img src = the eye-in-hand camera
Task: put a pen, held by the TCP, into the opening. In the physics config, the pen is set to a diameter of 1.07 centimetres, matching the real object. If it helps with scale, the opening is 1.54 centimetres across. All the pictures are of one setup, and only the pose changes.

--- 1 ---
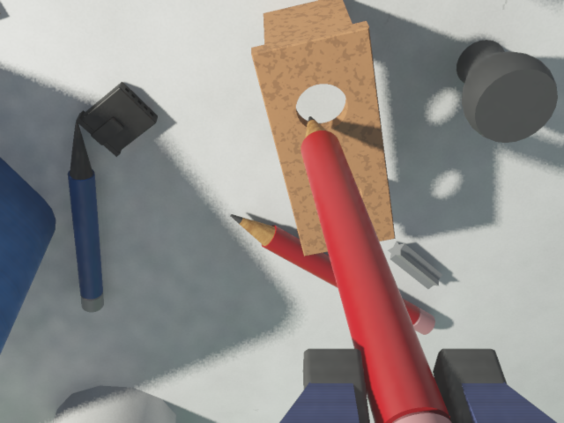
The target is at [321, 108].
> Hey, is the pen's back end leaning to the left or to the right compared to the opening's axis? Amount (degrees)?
right, 4 degrees
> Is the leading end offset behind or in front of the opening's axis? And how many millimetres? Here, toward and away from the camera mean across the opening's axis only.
behind, 2.3 mm
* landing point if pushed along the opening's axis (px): [310, 117]

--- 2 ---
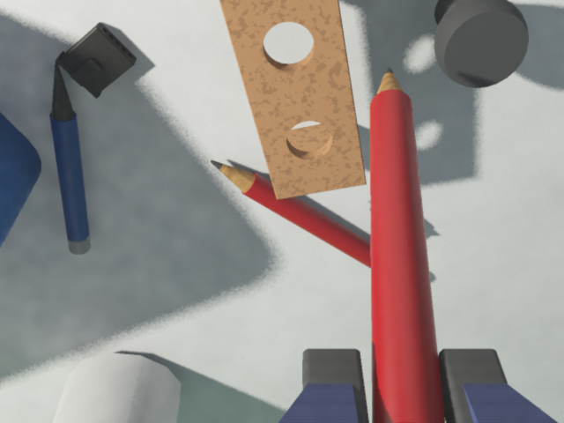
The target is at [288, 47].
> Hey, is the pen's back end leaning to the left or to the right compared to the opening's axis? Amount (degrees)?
left, 7 degrees
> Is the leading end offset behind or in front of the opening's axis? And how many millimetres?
behind, 6.7 mm
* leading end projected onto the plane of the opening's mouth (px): [382, 49]

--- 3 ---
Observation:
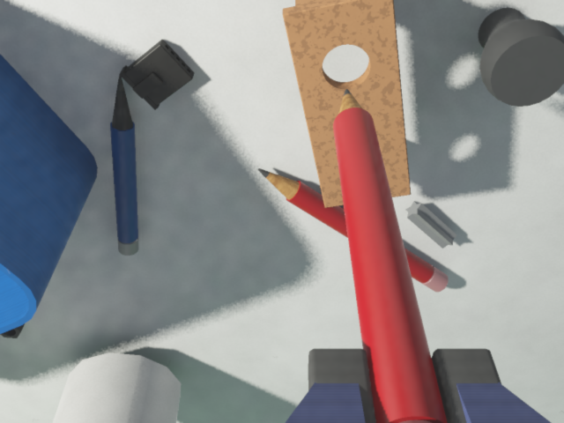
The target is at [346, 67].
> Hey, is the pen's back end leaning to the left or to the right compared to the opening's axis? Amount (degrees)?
right, 1 degree
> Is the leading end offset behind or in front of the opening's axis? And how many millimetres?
in front, 2.5 mm
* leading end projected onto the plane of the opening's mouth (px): [342, 60]

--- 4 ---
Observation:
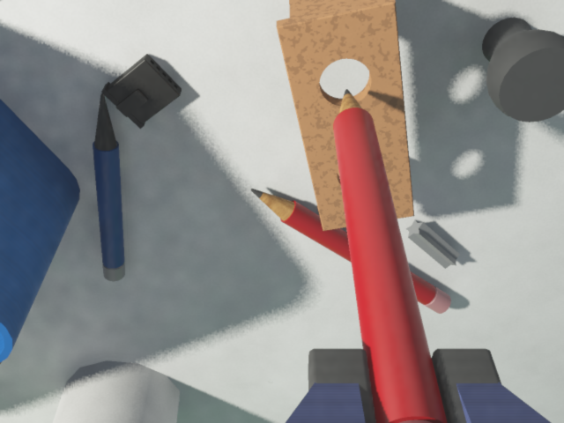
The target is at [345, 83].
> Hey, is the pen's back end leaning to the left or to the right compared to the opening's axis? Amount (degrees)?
0 degrees
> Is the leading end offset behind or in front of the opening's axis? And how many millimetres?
0.0 mm
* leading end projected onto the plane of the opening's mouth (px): [345, 83]

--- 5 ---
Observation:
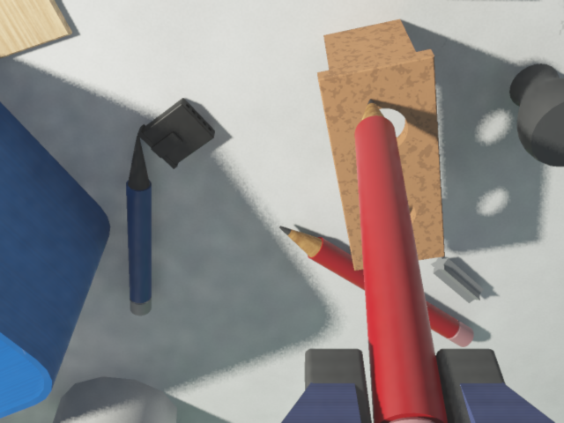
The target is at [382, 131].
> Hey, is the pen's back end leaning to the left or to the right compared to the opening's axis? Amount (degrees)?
left, 4 degrees
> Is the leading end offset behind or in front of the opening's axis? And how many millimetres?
in front, 11.4 mm
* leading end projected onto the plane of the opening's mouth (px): [370, 100]

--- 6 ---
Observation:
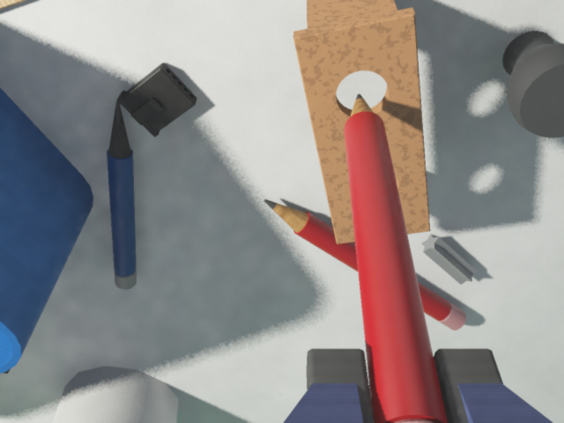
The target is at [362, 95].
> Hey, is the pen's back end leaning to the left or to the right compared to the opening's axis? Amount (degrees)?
0 degrees
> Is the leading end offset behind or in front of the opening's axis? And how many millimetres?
in front, 0.3 mm
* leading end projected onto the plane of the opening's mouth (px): [358, 95]

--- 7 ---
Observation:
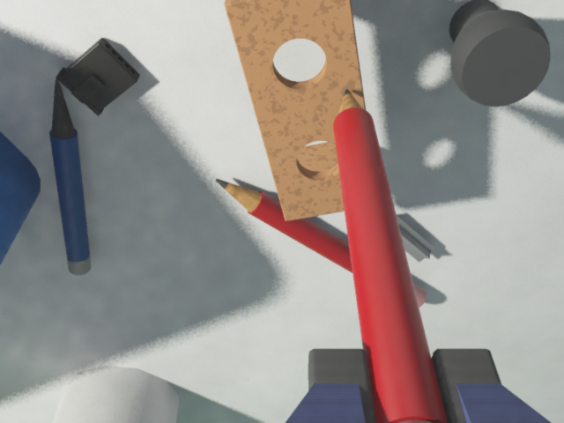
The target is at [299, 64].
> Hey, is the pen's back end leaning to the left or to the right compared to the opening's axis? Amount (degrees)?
0 degrees
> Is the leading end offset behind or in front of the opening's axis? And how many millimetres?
behind, 9.5 mm
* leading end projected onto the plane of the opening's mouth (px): [346, 88]

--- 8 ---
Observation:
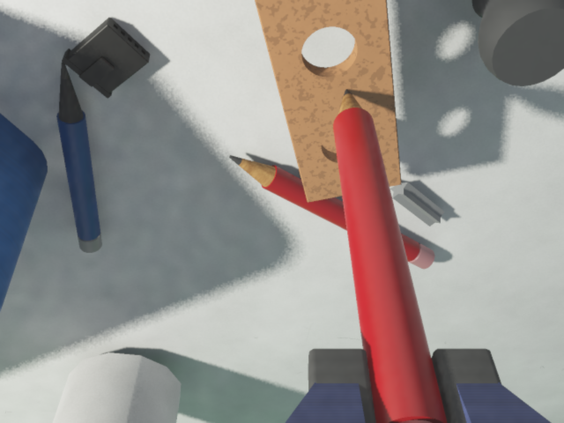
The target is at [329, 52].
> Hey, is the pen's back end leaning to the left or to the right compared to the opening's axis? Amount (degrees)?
left, 1 degree
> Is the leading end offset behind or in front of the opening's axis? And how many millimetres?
behind, 13.6 mm
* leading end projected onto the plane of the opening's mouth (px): [346, 90]
